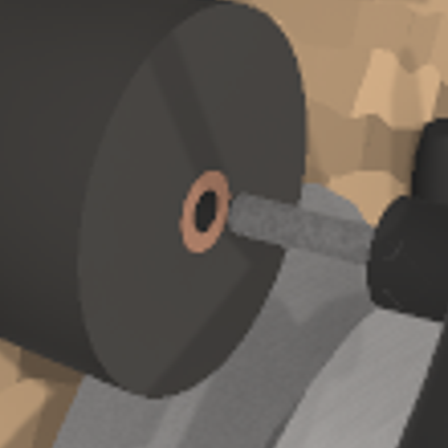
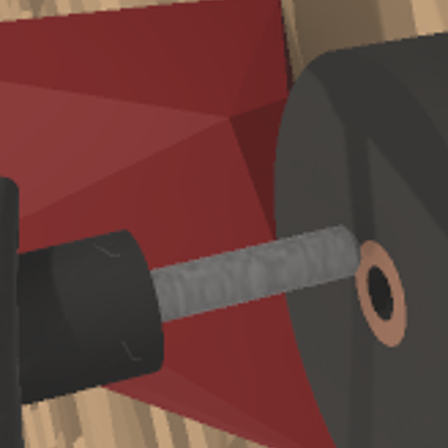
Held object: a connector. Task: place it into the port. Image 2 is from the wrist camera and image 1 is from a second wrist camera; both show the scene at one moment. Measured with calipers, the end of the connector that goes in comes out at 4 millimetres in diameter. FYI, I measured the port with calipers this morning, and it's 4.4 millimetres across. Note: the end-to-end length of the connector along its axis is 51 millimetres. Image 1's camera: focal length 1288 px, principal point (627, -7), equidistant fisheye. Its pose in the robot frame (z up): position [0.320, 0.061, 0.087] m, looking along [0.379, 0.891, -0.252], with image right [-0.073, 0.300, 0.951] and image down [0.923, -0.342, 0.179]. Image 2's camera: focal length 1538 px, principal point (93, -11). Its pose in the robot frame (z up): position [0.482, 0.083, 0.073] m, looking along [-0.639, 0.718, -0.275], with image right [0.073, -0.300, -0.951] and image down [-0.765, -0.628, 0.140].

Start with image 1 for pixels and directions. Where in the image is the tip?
(235, 212)

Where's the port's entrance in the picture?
(205, 211)

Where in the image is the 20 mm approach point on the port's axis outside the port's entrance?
(386, 264)

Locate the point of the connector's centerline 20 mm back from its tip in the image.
(412, 256)

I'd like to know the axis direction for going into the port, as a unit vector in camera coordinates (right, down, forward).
[-0.95, -0.18, 0.25]

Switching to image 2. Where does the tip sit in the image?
(353, 248)

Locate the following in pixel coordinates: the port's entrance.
(380, 293)

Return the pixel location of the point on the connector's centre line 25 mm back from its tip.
(51, 321)

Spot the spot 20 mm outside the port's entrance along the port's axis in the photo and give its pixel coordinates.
(141, 344)

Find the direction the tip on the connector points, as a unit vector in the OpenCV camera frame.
[0.95, -0.18, 0.25]

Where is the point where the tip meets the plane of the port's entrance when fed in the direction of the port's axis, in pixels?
(365, 246)

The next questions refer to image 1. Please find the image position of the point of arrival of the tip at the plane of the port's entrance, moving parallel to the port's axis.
(226, 209)

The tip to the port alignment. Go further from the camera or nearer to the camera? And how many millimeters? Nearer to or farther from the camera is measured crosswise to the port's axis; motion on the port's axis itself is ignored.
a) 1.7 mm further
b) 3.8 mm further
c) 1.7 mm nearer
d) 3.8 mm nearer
d

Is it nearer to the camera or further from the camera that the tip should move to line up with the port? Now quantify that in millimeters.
Nearer, 3.8 mm

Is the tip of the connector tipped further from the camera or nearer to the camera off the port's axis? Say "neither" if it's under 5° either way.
neither

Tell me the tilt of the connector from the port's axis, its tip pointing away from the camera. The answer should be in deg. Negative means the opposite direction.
2

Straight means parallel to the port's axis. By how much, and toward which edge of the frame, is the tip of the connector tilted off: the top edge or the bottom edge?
2° toward the bottom edge

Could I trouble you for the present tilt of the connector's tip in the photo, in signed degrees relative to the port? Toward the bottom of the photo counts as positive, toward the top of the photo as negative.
+2°
